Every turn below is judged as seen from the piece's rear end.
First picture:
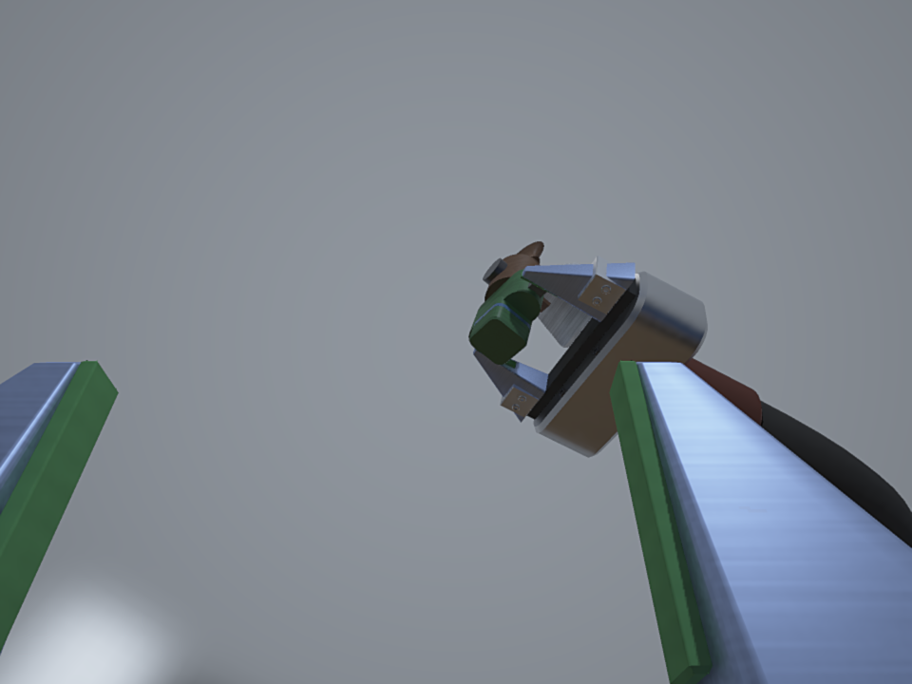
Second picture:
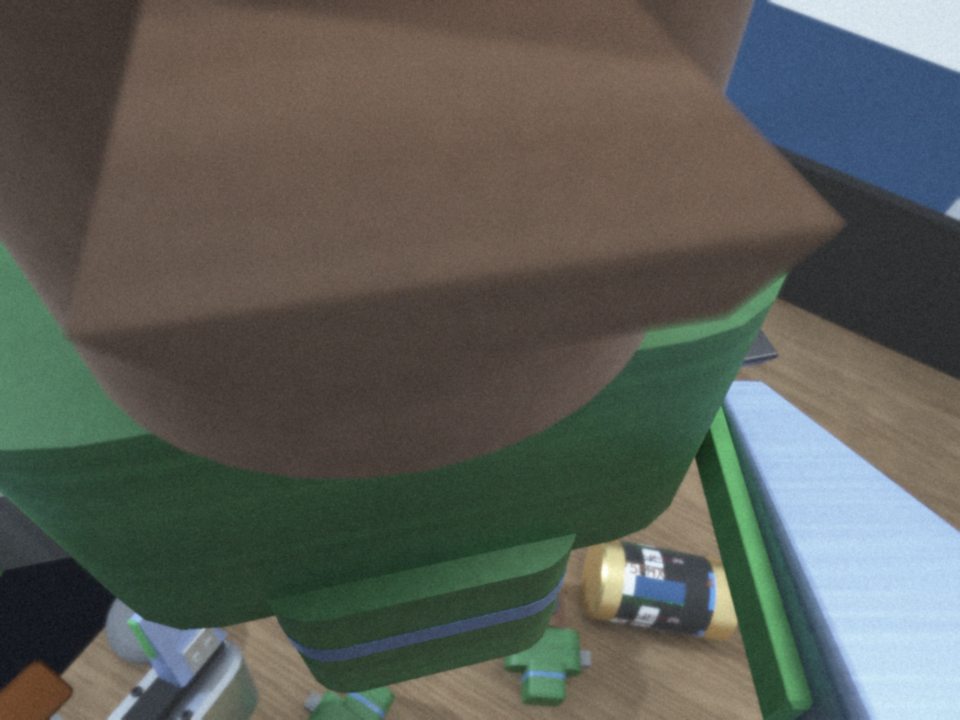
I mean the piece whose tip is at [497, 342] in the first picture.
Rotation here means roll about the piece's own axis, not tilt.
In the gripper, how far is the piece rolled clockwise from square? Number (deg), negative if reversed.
-13
